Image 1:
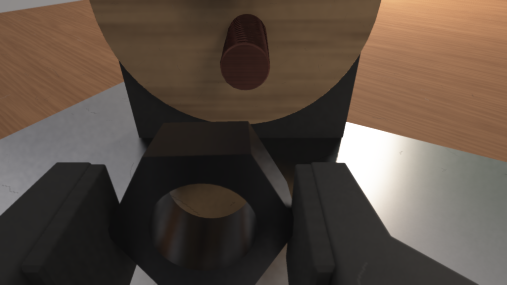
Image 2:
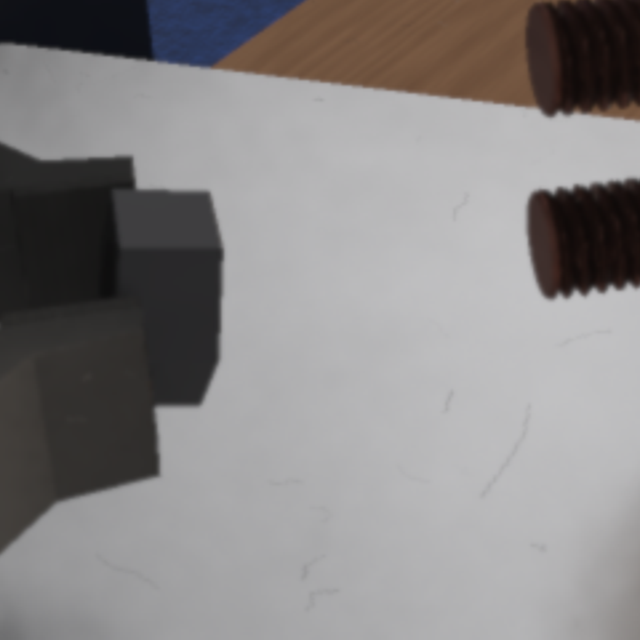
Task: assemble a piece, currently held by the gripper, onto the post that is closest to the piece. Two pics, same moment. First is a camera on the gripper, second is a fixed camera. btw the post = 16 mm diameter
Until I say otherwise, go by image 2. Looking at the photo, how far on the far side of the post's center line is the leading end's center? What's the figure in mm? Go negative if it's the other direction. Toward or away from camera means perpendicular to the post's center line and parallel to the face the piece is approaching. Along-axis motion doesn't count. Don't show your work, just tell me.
8
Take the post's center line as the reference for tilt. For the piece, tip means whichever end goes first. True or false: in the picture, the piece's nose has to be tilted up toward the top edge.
True
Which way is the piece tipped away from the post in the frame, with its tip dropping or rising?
dropping
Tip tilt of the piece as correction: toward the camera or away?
As correction, the tip should be tilted 9° toward the camera.
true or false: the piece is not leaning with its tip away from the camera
false
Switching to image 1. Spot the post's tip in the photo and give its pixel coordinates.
[245, 68]
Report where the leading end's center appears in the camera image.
[210, 183]
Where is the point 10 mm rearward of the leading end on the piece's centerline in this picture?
[205, 215]
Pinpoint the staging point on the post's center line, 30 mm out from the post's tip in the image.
[242, 118]
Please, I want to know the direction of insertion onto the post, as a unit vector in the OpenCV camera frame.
[0.00, -0.58, 0.81]
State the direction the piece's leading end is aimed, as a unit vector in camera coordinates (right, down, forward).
[-0.05, -0.41, 0.91]
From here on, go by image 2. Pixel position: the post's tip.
[539, 245]
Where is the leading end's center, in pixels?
[206, 297]
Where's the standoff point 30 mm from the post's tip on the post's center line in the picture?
[326, 275]
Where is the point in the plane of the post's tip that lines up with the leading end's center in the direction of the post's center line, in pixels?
[529, 252]
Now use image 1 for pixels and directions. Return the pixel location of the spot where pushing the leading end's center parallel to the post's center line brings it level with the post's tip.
[227, 83]
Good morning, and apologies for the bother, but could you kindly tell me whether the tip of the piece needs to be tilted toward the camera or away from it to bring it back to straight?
Toward
